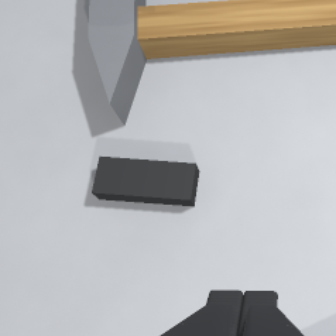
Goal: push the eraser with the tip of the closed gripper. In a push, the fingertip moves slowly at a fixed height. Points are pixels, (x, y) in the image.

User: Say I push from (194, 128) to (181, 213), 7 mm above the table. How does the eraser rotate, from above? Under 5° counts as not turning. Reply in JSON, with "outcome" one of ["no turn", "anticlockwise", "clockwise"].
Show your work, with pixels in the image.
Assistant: In the image, it goes mostly down.
The center of mass is at (147, 181).
The push's line passes right of the center of mass.
Pushing down, right of the center of mass, turns it clockwise.
Answer: {"outcome": "clockwise"}
